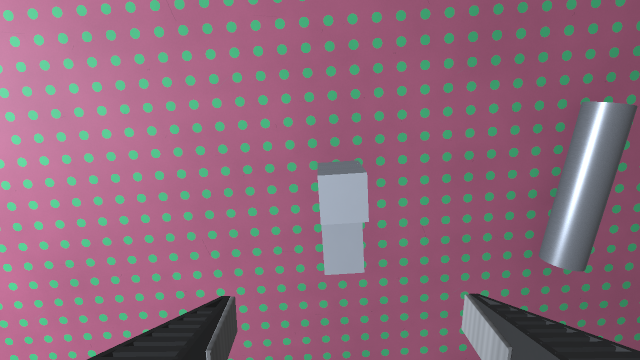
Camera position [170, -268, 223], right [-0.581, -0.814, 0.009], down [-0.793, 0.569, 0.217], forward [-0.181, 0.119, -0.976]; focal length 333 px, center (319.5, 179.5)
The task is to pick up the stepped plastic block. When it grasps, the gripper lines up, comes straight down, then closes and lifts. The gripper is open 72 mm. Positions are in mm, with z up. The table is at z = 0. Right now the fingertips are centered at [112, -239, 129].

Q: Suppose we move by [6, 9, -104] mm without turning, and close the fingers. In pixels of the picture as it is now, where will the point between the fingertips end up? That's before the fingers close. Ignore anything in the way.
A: [316, 211]

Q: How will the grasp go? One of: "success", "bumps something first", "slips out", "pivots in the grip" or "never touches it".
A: success

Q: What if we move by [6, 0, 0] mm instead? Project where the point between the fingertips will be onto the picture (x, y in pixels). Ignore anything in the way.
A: [337, 298]

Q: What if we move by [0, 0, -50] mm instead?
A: [339, 247]

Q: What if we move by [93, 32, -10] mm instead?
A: [88, 128]
